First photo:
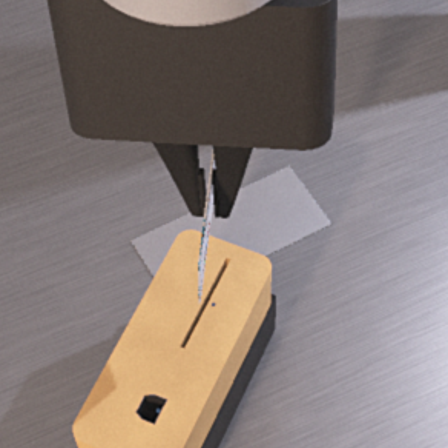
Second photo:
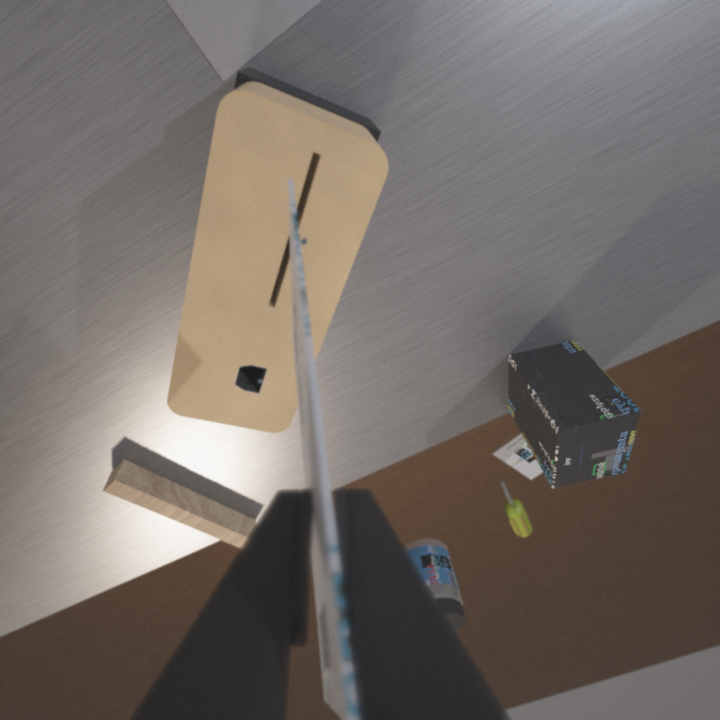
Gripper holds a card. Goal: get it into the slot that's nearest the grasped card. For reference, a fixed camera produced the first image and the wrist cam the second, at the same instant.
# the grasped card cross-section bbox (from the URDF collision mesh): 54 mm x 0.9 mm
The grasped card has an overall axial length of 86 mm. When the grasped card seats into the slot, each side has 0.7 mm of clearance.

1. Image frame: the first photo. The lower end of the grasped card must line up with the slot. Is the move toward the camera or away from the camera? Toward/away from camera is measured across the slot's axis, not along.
Toward
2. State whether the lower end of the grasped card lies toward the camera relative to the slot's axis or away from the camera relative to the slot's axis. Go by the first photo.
Away
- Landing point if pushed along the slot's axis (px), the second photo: [295, 221]
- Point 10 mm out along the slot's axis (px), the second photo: [291, 248]
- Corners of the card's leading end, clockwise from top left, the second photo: [288, 184], [292, 184], [295, 339], [292, 339]
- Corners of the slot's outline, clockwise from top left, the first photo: [226, 257], [230, 259], [184, 348], [179, 346]
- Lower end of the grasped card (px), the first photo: [206, 247]
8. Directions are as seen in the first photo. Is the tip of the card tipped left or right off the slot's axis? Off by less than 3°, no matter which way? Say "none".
none
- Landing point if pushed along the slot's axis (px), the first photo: [209, 292]
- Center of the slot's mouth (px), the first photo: [205, 301]
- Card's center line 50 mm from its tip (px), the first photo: [207, 221]
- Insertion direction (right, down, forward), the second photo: [-0.11, -0.58, 0.81]
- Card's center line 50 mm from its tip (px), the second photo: [311, 464]
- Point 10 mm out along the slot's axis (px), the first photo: [205, 291]
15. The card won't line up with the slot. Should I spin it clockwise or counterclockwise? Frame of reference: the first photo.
Spin it 17° clockwise.
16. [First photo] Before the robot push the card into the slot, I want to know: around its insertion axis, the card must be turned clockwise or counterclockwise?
Clockwise
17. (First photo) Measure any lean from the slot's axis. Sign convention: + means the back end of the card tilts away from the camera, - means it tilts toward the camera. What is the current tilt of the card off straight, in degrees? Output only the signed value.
-19
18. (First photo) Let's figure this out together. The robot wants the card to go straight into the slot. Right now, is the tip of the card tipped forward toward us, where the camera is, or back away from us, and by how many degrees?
Back away from us, 19 degrees.
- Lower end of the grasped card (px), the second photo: [292, 276]
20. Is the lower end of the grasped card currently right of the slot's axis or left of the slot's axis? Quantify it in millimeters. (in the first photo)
Right, 2.2 mm
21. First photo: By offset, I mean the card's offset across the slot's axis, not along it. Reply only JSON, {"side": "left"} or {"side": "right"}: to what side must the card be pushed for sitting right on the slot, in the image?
{"side": "left"}
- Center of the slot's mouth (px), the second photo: [292, 237]
